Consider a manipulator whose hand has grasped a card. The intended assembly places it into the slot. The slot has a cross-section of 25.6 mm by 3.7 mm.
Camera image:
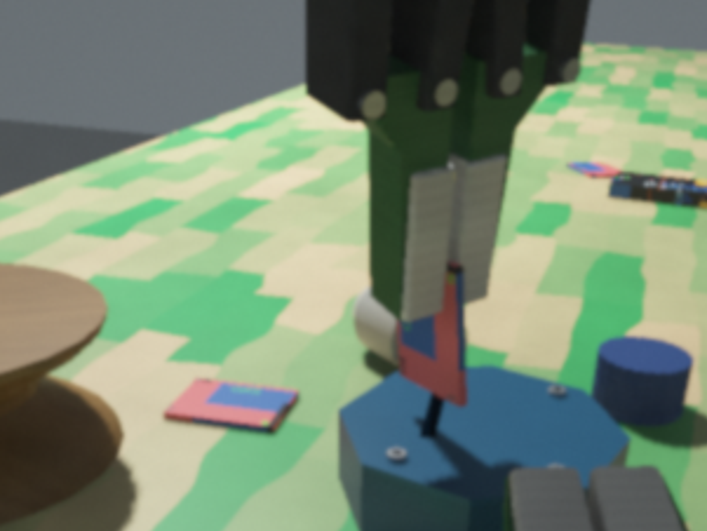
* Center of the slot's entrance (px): x=433, y=413
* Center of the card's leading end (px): x=432, y=390
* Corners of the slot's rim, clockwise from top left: x=432, y=390, x=446, y=391, x=435, y=438, x=419, y=437
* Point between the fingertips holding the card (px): x=428, y=294
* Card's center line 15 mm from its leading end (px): x=429, y=328
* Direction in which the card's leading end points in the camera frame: [0.06, 0.87, 0.49]
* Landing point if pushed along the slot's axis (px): x=430, y=424
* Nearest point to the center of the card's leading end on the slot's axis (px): x=435, y=379
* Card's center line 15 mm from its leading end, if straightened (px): x=435, y=329
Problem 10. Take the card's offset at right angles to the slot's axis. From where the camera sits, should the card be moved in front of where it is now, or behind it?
behind
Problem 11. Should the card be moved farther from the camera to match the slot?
Yes
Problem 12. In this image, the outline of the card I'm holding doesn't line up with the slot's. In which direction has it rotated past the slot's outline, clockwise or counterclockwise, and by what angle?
Counterclockwise, 42°.
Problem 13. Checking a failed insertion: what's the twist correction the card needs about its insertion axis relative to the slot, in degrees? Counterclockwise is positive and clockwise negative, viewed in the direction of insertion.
-42°
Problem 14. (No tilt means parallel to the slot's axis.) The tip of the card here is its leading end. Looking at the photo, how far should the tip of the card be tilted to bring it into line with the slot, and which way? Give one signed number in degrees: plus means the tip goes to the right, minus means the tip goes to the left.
-6°
